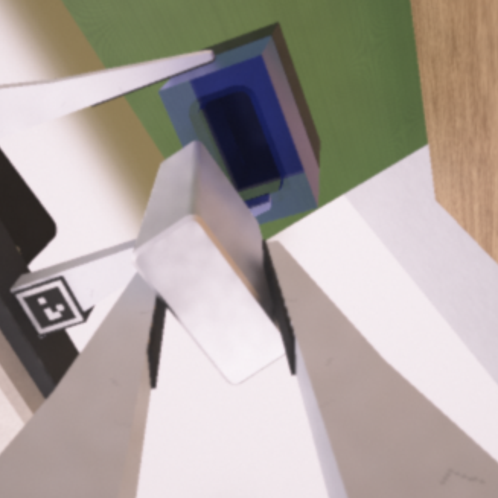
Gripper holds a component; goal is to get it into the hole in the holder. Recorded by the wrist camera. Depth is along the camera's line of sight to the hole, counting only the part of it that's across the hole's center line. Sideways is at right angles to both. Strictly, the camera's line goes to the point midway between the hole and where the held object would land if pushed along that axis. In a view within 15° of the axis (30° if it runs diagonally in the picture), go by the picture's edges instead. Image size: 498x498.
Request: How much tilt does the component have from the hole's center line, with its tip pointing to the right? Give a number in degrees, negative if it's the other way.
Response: -7
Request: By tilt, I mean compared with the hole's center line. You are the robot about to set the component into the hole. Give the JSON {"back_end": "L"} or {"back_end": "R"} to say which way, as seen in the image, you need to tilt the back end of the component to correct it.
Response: {"back_end": "L"}
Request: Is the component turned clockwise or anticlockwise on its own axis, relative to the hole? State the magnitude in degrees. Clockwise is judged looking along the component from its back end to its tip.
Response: Anticlockwise, 13 deg
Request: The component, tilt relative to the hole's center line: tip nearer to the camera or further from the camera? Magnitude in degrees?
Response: Further, 13 deg
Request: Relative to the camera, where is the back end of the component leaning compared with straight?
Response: Toward the camera
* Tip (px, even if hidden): (209, 195)
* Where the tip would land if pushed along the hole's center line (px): (217, 178)
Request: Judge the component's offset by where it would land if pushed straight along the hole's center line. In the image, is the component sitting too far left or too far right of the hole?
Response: Left
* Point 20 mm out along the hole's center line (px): (227, 183)
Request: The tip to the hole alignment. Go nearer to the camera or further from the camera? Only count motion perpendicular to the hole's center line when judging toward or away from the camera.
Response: Nearer
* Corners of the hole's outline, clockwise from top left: (193, 108), (245, 90), (285, 192), (235, 207)
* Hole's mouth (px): (240, 151)
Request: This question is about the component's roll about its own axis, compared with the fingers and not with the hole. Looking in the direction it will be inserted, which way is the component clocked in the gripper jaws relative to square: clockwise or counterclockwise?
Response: Counterclockwise
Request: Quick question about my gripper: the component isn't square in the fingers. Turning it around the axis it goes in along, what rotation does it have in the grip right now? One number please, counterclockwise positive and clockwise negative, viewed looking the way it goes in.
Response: 31°
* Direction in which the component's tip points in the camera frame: [-0.11, -0.25, 0.96]
